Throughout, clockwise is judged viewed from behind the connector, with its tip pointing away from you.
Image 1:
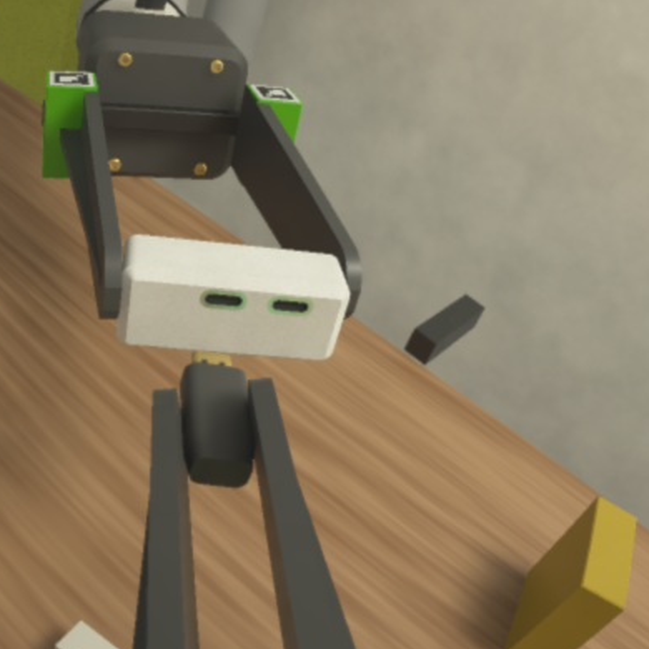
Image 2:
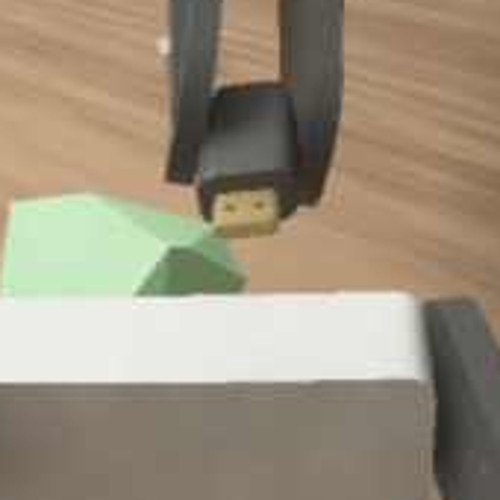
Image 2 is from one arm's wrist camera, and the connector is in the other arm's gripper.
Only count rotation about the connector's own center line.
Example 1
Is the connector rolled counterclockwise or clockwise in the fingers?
clockwise
